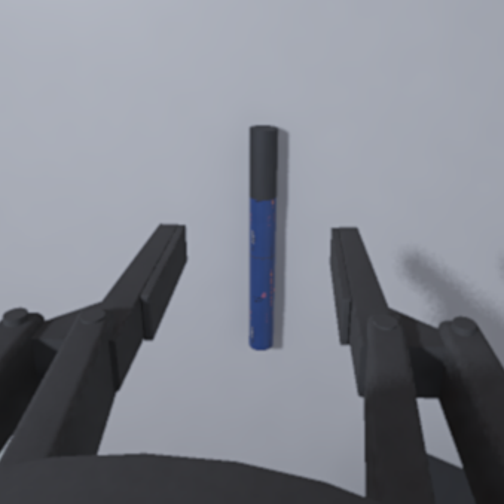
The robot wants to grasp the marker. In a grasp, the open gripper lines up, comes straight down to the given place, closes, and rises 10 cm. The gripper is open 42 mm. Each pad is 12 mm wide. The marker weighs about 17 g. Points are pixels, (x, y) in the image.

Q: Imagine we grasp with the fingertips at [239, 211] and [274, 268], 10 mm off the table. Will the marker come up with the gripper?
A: No.
